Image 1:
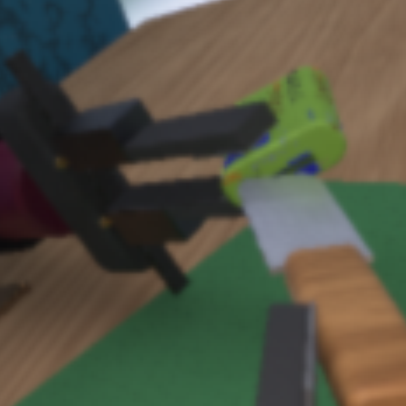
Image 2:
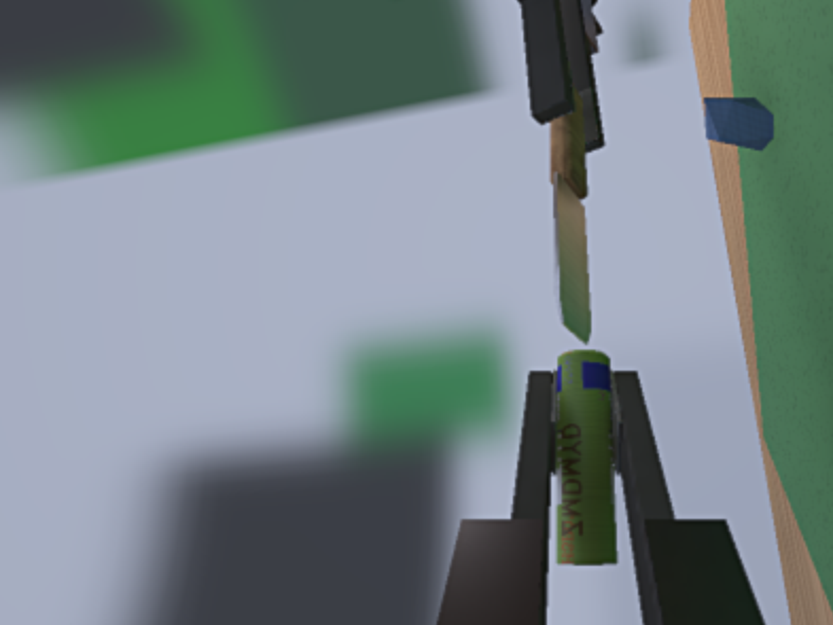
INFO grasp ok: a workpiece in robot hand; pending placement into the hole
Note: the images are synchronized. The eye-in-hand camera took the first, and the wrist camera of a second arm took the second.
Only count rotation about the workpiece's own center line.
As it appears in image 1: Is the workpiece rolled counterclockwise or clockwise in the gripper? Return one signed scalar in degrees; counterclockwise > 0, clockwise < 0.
+1

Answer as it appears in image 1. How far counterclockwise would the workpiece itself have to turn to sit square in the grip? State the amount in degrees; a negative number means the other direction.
-1

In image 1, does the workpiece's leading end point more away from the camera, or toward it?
Away
